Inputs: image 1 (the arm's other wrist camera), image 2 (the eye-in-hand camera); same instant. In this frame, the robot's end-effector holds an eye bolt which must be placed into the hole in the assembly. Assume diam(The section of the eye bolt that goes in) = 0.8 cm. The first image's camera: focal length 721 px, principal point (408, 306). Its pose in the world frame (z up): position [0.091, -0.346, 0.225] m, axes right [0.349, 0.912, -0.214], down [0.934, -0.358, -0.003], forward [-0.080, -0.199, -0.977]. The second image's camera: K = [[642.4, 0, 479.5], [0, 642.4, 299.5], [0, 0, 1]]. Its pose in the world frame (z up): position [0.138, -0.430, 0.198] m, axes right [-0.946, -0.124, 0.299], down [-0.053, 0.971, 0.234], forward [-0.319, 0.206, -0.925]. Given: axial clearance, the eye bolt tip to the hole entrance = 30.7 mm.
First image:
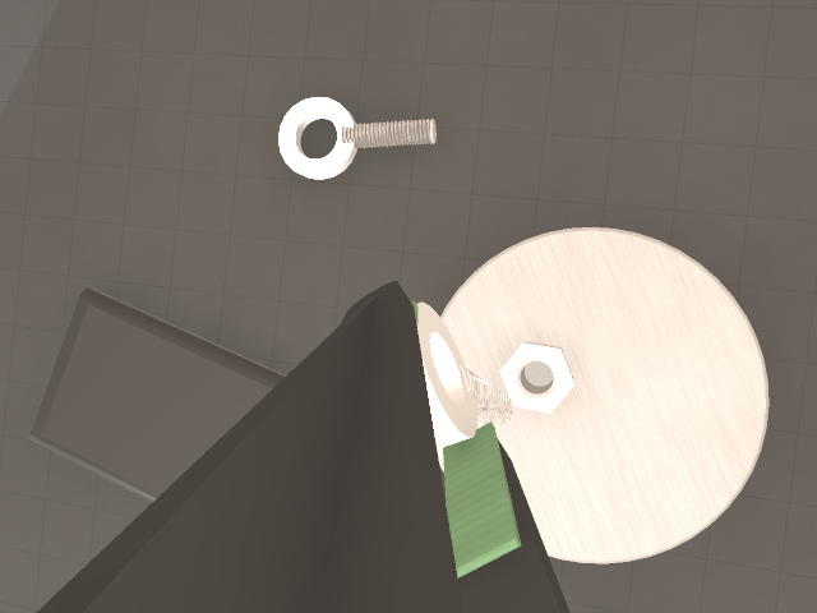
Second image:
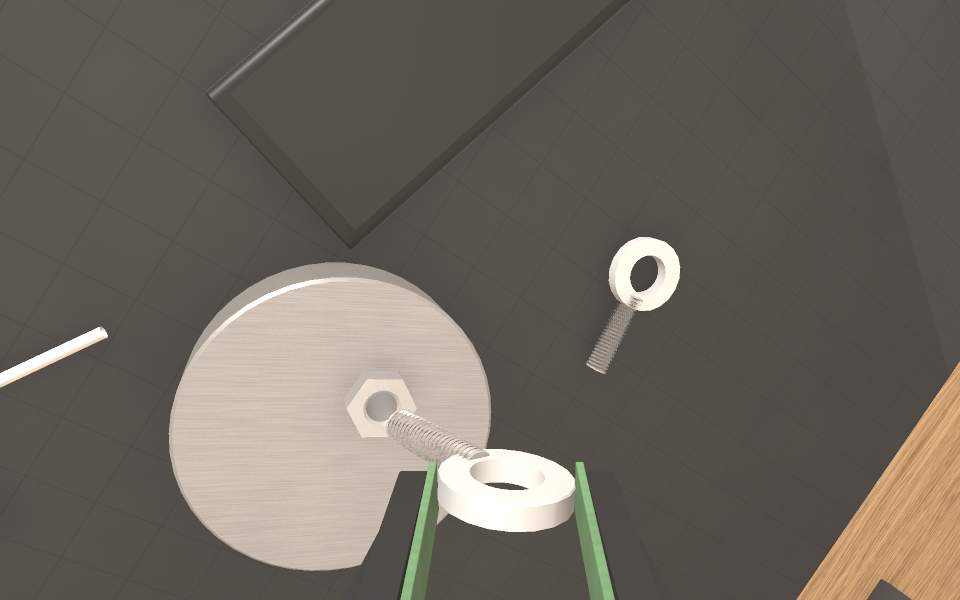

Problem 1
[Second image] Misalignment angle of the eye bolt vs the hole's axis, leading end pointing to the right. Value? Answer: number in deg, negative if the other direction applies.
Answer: -20.8

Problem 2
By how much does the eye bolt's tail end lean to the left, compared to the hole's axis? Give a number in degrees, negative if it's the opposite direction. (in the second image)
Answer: -20.8

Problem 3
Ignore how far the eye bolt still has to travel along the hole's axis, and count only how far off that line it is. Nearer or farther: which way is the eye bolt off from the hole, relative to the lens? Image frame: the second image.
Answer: Nearer

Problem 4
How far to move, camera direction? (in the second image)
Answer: 9 mm away from the camera.
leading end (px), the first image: (497, 410)
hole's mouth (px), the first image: (536, 377)
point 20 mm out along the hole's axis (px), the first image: (533, 385)
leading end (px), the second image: (399, 424)
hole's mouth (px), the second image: (382, 408)
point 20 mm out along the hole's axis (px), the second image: (394, 439)
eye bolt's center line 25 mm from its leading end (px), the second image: (464, 462)
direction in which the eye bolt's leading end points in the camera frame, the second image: [-0.62, -0.15, 0.77]
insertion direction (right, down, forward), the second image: [-0.30, -0.23, 0.93]
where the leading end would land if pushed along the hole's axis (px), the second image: (379, 378)
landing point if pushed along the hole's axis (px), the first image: (508, 394)

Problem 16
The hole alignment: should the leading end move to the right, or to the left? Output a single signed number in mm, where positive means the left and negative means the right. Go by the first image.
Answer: -8

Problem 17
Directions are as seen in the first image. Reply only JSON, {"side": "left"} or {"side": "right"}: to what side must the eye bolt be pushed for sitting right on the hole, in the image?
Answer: {"side": "right"}

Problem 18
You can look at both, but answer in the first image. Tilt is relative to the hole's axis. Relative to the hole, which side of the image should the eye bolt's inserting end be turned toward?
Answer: Left

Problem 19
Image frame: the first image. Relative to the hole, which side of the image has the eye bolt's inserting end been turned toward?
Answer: Right
